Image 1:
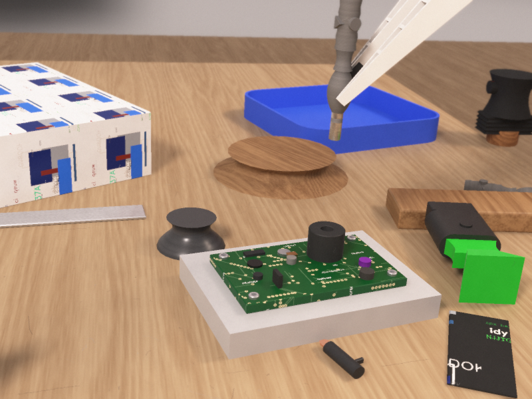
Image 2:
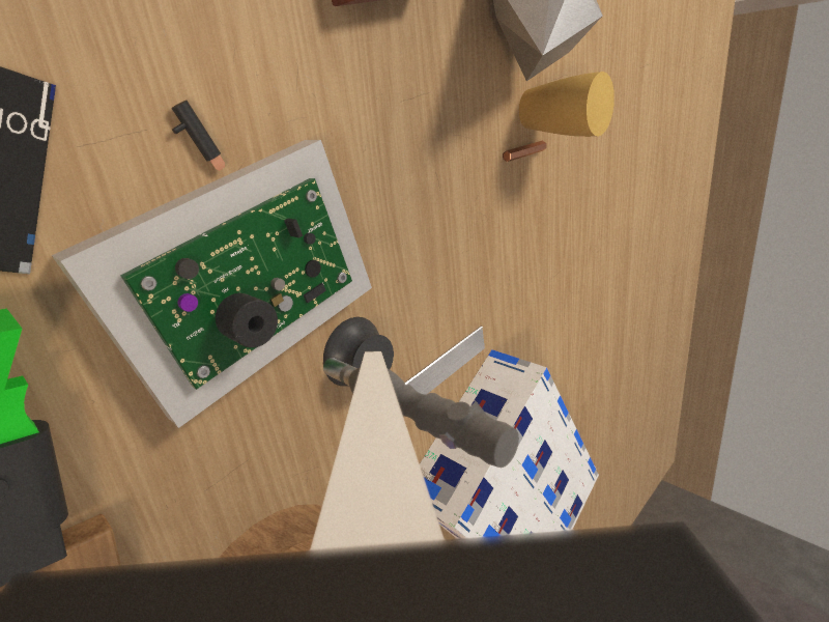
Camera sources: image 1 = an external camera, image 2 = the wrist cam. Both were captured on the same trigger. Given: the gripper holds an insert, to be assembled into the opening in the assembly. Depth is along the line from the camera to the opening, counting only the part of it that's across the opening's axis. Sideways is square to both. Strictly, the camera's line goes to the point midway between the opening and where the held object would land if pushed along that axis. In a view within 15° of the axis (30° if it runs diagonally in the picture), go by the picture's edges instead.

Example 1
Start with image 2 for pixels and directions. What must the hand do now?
Shift the insert 2.2 mm up in the image and 1.8 mm closer to the camera. Then guide it straight in.
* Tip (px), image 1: [334, 138]
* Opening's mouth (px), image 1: [327, 228]
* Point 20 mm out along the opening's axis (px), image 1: [330, 192]
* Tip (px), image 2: [330, 366]
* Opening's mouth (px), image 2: [256, 324]
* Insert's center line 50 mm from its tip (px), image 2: [443, 418]
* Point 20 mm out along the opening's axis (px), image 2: [284, 337]
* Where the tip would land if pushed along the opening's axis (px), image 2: [257, 331]
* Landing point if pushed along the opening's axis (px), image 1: [326, 226]

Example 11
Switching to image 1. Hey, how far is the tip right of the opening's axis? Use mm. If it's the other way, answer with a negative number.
-0.6

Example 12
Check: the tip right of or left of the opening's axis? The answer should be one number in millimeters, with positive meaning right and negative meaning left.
-0.6

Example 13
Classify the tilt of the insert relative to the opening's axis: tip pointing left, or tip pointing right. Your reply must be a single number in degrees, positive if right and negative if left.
-1

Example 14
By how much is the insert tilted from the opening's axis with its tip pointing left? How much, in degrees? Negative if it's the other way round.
+1
